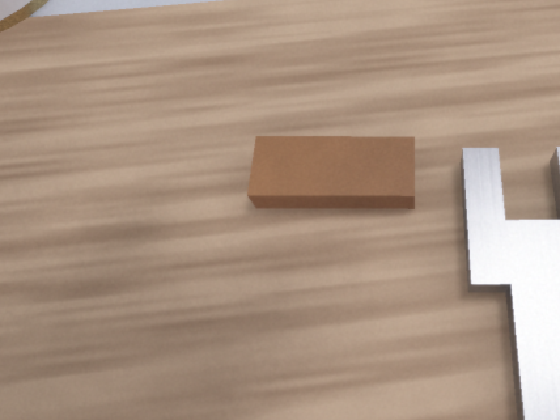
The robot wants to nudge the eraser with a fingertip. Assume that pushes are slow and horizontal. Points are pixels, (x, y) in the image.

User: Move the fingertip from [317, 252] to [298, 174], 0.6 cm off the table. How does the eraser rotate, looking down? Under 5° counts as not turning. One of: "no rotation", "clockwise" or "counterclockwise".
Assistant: clockwise

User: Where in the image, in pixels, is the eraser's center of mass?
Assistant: [335, 172]

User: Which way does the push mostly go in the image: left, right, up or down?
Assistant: up
